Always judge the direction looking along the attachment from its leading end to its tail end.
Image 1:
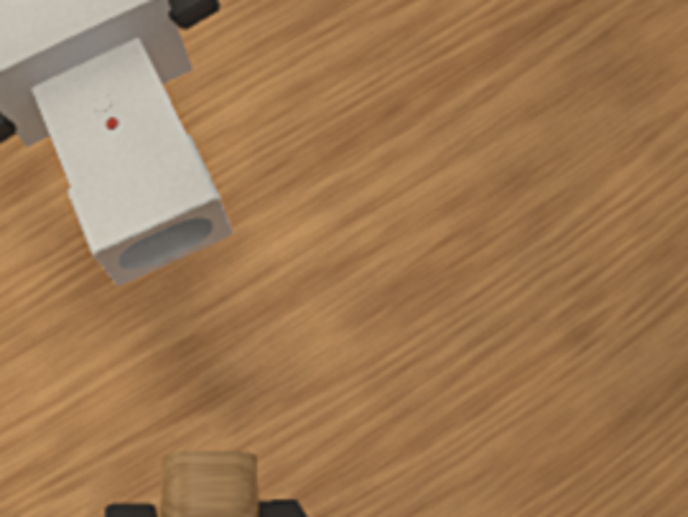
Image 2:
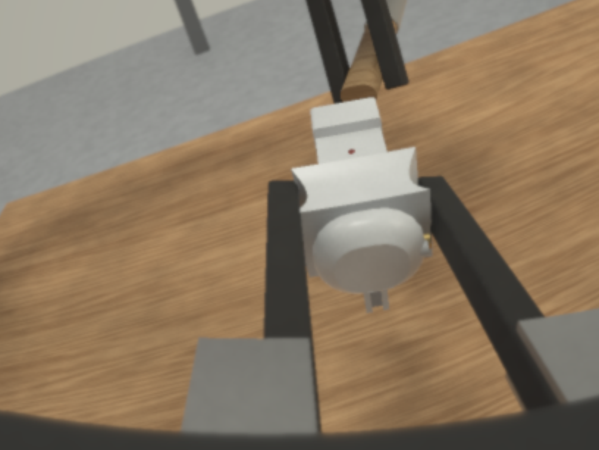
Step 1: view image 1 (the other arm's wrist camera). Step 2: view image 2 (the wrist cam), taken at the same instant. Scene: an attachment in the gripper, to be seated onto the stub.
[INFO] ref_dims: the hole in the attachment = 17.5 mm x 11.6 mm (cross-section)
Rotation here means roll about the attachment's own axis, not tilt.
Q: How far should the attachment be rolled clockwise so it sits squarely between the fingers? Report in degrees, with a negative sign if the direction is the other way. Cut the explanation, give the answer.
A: -11.1
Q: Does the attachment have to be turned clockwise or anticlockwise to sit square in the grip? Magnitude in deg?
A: 11.1° anticlockwise
